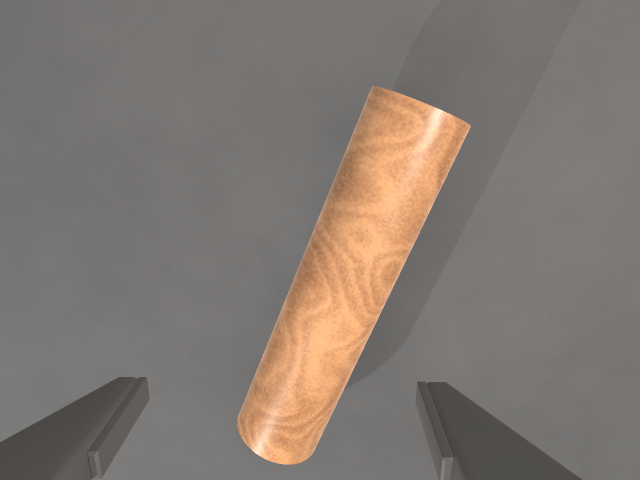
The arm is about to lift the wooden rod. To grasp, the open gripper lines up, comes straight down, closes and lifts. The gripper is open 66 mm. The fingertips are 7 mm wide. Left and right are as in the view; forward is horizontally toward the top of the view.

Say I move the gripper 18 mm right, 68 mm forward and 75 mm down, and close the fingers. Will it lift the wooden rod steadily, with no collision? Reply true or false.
false

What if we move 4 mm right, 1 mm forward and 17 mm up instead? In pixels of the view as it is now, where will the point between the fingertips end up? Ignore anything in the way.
(295, 436)

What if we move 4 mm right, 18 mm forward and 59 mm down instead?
(306, 246)
